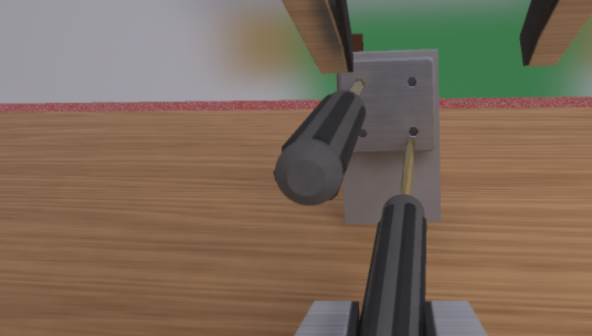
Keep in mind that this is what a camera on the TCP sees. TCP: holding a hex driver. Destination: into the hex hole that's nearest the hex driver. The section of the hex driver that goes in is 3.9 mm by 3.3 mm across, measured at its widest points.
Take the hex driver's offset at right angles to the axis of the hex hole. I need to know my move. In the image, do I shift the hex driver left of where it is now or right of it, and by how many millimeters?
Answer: Right of it, 1.1 mm
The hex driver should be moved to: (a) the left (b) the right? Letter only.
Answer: b
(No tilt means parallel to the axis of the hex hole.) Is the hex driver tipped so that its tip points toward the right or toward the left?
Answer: Its tip points toward the right.
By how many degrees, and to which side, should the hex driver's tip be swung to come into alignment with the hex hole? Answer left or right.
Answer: 2 degrees, left
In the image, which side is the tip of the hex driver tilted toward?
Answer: Right
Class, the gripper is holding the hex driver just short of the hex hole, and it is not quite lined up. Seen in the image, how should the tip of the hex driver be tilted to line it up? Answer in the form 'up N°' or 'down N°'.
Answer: down 6°
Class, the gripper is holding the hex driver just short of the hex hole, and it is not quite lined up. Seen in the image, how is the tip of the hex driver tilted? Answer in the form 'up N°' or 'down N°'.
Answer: up 6°
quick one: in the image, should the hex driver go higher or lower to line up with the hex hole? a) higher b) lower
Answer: a
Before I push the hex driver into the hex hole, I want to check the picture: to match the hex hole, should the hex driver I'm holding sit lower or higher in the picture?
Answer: higher
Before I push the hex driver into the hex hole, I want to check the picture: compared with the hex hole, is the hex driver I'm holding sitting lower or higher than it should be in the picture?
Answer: lower
